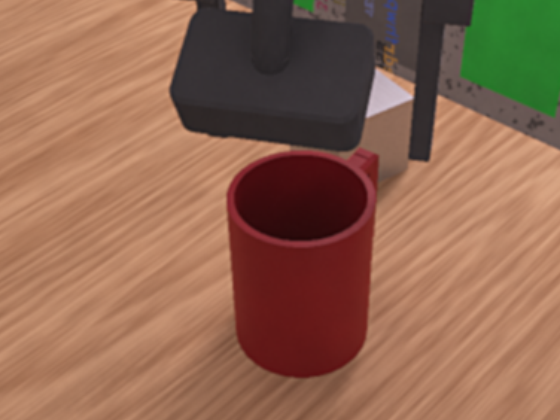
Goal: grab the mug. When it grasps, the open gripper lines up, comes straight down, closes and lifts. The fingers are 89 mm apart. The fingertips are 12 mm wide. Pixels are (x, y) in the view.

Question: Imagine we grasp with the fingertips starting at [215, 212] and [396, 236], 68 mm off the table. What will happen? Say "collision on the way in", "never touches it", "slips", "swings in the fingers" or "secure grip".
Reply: secure grip
